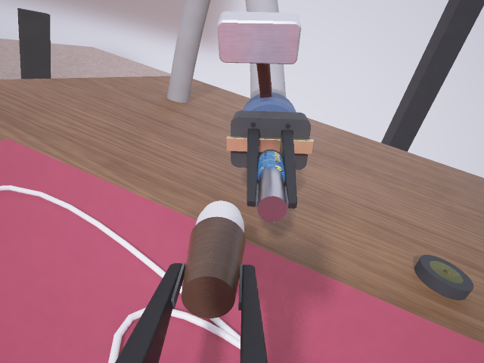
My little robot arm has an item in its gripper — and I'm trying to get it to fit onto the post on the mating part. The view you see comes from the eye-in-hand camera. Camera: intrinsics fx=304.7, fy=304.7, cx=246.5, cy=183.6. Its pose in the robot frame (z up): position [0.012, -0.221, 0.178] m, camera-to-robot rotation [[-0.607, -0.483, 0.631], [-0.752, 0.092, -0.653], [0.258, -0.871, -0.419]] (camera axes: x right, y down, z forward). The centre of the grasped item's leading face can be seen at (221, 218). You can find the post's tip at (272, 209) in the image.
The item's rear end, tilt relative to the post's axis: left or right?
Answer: Right
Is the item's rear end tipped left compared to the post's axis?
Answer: No
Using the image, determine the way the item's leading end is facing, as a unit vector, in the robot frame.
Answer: [0.76, -0.64, -0.05]
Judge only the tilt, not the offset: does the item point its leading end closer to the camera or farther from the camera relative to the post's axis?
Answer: Farther
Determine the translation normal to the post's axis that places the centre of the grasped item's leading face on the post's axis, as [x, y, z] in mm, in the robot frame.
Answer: [-18.9, -20.8, 15.1]
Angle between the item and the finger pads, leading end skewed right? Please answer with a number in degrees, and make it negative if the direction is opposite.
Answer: 0.0
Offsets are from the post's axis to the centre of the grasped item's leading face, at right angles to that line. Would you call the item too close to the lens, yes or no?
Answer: No
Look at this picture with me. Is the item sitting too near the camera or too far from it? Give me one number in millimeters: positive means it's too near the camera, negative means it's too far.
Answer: -10 mm
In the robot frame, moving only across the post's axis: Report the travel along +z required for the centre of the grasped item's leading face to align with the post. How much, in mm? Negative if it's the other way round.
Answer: 15
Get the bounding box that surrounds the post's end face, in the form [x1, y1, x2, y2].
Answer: [257, 196, 287, 221]
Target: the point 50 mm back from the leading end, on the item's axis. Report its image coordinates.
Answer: (212, 271)
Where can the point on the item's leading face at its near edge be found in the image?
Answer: (222, 200)
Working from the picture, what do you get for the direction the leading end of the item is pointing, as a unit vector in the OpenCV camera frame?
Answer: [0.00, -0.38, 0.92]
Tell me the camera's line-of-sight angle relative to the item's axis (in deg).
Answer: 29.3 degrees
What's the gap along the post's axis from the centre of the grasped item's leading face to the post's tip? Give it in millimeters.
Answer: 1 mm
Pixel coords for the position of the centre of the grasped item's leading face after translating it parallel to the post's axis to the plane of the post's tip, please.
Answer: (221, 218)
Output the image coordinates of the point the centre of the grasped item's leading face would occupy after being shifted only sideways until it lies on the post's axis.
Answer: (272, 210)
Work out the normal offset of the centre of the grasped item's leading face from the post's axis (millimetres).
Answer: 32 mm
